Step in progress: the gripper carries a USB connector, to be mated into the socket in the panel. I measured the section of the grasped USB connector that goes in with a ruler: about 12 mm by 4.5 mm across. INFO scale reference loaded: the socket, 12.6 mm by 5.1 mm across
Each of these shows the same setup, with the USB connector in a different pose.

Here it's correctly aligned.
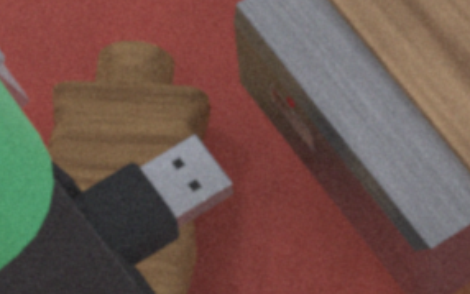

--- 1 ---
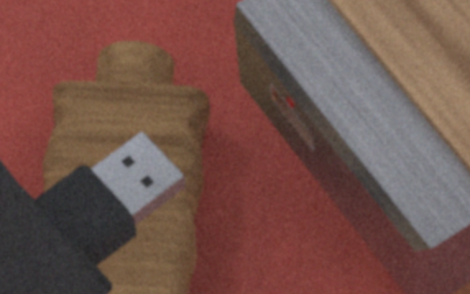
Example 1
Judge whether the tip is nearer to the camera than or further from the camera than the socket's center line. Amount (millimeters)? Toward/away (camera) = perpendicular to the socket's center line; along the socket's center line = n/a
2.7 mm further
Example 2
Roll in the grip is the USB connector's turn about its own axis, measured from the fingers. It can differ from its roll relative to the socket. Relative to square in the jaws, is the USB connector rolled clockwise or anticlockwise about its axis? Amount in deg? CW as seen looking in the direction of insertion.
27° clockwise

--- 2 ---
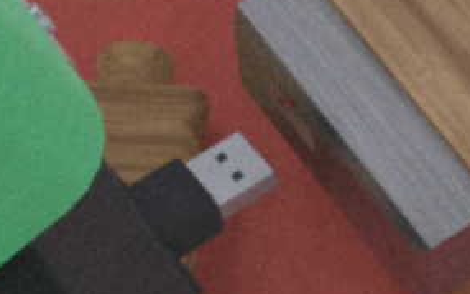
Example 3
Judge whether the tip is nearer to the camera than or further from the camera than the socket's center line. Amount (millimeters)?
0.4 mm nearer
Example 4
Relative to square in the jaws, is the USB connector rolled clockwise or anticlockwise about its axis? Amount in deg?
11° anticlockwise

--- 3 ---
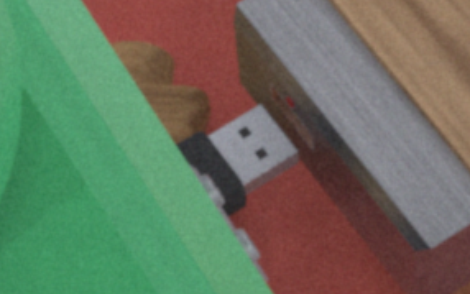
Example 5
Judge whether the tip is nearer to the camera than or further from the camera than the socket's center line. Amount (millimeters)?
2.3 mm further
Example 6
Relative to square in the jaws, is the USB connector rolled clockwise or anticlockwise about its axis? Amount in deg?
18° anticlockwise

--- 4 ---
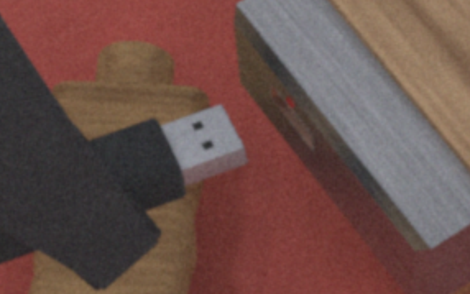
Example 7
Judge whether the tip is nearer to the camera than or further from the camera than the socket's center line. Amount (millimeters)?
1.0 mm further
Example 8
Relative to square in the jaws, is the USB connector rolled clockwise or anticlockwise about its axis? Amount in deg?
4° anticlockwise

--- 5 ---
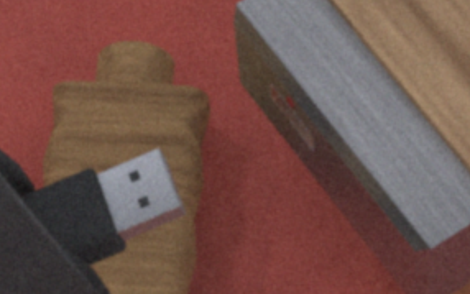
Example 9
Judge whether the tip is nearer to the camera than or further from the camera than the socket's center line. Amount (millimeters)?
2.8 mm nearer
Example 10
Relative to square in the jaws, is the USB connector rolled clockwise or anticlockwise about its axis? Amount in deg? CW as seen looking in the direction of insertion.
2° anticlockwise

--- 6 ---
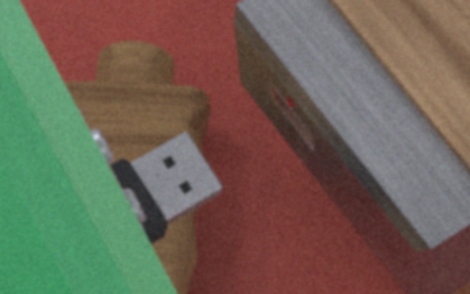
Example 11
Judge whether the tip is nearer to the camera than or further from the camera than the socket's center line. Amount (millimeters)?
2.5 mm nearer
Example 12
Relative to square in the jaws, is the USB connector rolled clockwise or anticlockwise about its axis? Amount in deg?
21° anticlockwise
